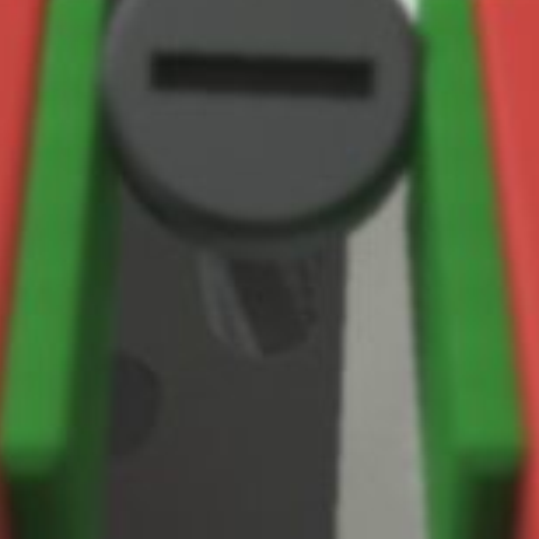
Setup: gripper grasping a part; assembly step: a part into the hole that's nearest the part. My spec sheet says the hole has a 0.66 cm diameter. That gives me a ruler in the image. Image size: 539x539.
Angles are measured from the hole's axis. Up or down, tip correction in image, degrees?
Up 3°
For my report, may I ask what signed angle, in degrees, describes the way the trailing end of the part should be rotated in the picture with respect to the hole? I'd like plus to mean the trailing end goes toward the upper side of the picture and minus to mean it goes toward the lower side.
-3°
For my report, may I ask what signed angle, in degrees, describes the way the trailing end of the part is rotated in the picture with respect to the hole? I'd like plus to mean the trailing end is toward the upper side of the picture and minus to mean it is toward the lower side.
+3°
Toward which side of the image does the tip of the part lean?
Right
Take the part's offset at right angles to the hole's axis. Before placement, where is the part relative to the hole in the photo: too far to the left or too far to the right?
It's too far to the right.
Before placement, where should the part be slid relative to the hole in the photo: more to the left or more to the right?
It should be slid more to the left.
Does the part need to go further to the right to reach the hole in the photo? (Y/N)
N
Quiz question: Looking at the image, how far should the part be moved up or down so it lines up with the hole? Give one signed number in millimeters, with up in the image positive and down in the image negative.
-1.1 mm
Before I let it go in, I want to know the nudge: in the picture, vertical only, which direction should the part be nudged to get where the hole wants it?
Down
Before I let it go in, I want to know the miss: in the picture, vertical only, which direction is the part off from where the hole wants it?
Up
